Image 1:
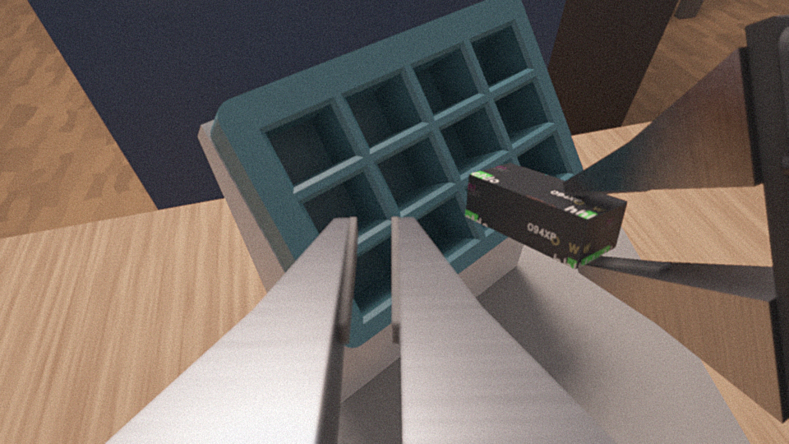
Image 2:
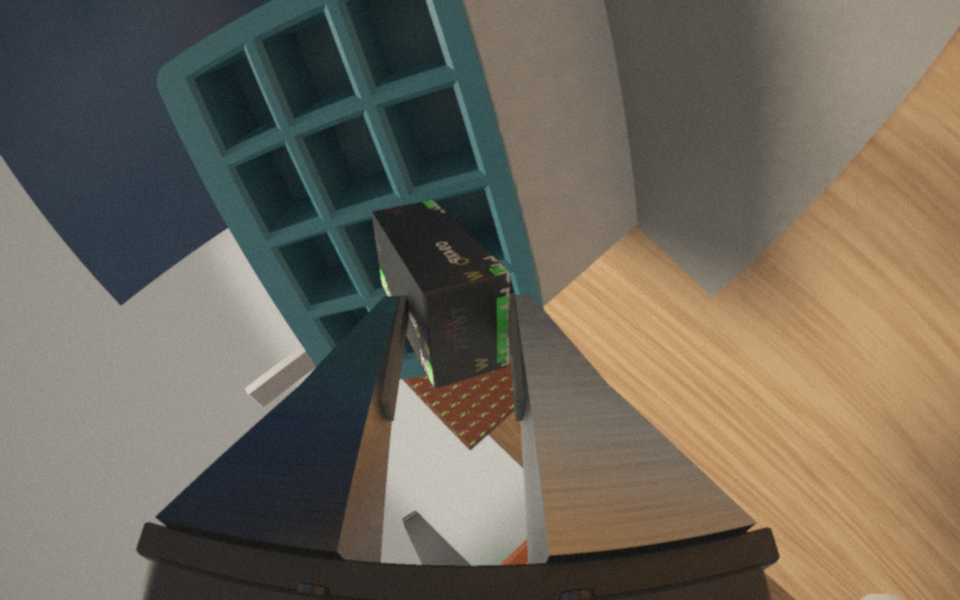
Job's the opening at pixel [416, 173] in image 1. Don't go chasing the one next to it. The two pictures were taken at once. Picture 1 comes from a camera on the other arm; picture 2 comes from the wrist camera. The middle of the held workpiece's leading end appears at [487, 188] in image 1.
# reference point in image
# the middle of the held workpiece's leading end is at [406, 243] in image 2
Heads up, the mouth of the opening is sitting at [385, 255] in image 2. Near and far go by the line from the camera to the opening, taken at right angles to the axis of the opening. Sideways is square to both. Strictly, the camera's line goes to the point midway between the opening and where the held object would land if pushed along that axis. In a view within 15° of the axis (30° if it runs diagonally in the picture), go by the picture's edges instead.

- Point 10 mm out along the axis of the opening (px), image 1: [428, 170]
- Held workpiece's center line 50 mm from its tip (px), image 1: [591, 230]
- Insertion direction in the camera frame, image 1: [-0.46, 0.01, 0.89]
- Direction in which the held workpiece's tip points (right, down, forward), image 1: [-0.60, -0.36, 0.72]
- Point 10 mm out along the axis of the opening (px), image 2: [381, 269]
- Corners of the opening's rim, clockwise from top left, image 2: [342, 229], [400, 212], [428, 279], [373, 292]
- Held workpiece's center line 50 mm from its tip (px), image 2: [463, 324]
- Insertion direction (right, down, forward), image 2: [0.00, -0.61, 0.79]
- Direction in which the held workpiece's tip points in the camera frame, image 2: [-0.40, -0.47, 0.79]
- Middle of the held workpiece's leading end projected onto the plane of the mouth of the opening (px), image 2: [415, 209]
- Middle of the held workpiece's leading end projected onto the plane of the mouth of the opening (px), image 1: [455, 192]

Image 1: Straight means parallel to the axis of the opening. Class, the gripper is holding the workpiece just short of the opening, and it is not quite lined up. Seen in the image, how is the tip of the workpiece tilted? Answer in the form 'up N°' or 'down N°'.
up 23°

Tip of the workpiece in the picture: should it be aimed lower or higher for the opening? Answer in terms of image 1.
lower

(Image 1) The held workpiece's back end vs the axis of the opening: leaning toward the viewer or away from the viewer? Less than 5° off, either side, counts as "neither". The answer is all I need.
Away

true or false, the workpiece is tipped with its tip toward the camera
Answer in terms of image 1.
true

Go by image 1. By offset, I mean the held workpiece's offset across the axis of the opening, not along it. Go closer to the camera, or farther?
Closer.

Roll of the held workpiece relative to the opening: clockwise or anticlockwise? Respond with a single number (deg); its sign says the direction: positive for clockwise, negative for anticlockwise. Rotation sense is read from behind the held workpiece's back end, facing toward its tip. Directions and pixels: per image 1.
15

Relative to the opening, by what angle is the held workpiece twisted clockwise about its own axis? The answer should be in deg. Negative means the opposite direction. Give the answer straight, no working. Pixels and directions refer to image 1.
15

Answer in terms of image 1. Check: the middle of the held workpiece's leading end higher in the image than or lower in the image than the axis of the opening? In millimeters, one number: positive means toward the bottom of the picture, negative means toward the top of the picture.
12.2
